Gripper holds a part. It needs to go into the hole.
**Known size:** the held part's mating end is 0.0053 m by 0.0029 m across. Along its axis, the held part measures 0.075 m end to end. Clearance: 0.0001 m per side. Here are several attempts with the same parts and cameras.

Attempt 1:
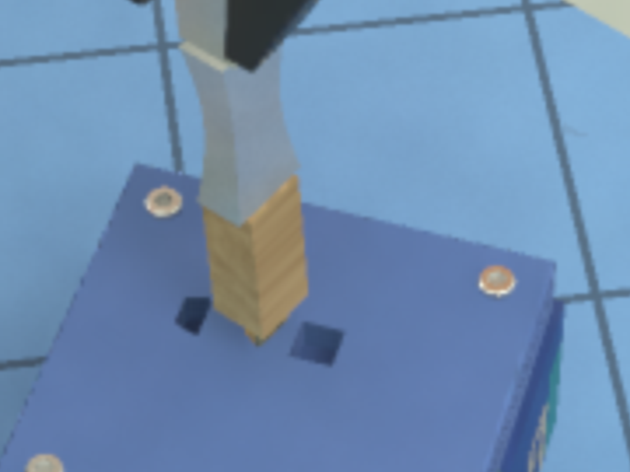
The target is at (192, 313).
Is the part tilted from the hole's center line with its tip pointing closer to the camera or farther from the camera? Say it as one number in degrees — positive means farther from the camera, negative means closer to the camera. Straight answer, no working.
-1

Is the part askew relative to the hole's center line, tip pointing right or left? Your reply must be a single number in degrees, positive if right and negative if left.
2

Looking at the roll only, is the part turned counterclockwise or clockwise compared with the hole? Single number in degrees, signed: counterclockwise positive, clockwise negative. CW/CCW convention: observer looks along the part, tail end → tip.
-21

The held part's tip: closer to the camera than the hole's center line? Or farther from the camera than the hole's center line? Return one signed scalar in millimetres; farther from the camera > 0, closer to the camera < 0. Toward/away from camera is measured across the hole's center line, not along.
-3

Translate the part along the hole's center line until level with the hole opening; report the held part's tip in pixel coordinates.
(264, 328)

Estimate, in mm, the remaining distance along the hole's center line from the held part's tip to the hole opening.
0 mm

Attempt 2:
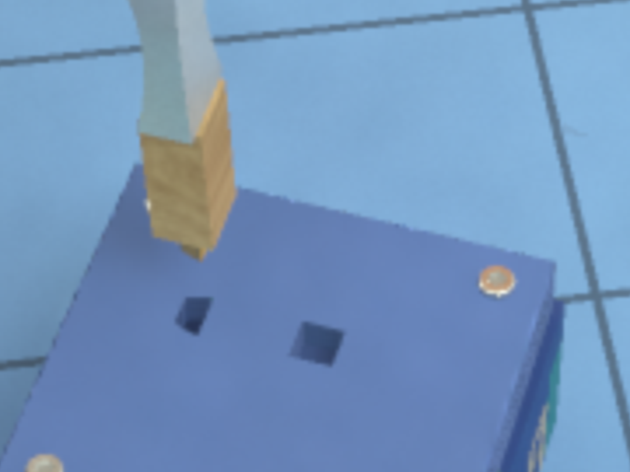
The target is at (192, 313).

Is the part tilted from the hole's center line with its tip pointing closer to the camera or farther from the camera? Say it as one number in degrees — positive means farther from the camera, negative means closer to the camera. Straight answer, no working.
3

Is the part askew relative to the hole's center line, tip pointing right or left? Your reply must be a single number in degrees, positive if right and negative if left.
1

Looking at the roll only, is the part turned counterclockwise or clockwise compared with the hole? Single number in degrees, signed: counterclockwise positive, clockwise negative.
0

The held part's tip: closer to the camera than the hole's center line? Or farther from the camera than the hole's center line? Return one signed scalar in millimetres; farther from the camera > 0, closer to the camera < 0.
3

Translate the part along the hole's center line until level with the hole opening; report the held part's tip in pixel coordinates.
(201, 291)

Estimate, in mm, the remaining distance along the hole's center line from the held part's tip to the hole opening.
9 mm

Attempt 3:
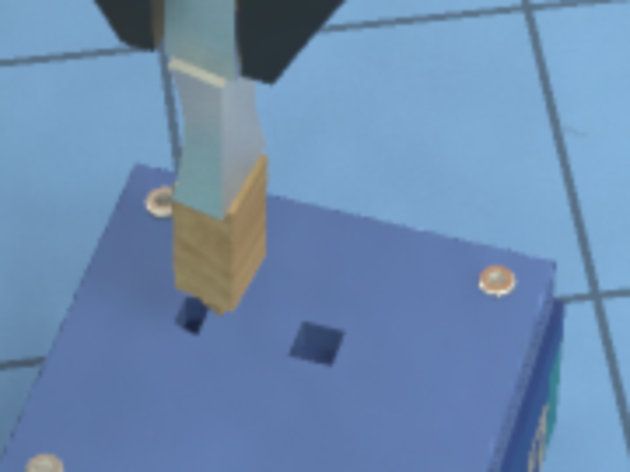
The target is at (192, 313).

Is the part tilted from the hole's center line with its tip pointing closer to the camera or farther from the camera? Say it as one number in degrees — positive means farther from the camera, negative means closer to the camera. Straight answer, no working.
8

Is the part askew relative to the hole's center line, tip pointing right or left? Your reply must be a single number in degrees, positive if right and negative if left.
-2

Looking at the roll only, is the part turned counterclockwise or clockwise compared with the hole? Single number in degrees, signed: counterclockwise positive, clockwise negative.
-8

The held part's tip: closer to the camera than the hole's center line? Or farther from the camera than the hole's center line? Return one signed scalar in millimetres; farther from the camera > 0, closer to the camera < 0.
-5

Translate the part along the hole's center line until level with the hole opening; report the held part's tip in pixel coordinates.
(224, 347)

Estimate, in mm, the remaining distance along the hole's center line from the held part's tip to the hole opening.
10 mm
